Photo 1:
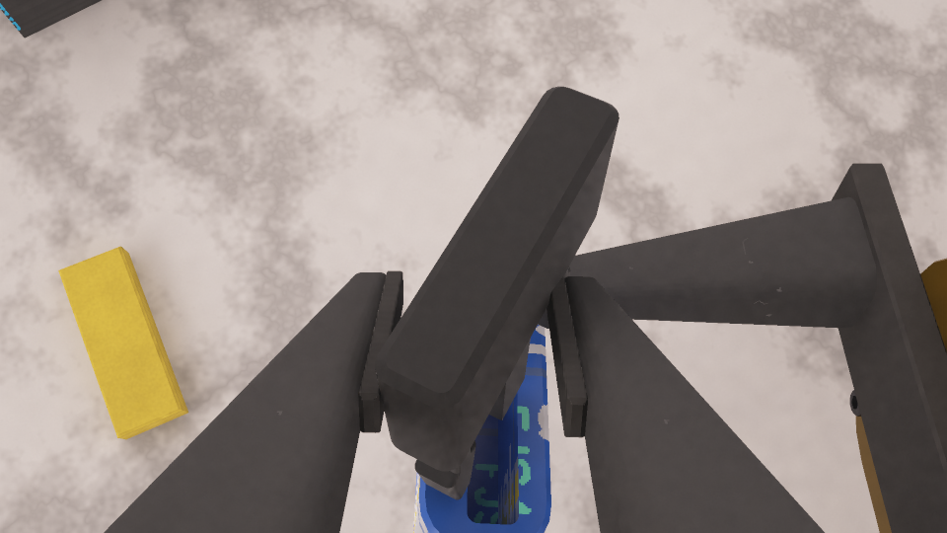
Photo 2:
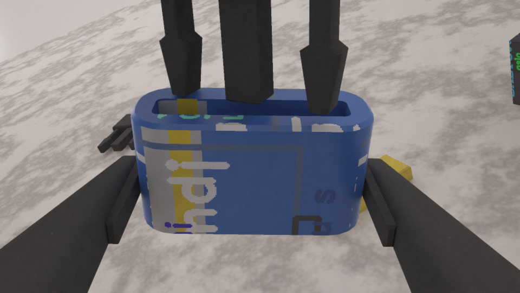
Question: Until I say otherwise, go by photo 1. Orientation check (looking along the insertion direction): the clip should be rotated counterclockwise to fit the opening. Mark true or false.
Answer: True

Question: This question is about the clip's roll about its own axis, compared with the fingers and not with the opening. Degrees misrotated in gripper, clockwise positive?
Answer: +26.6°

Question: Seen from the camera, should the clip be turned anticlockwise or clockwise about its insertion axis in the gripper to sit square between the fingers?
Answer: Anticlockwise

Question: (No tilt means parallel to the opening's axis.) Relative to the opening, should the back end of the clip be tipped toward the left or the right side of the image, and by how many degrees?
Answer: Toward the right side, 4.0 degrees

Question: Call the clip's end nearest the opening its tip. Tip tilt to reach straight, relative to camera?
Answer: 4.4° toward the camera.
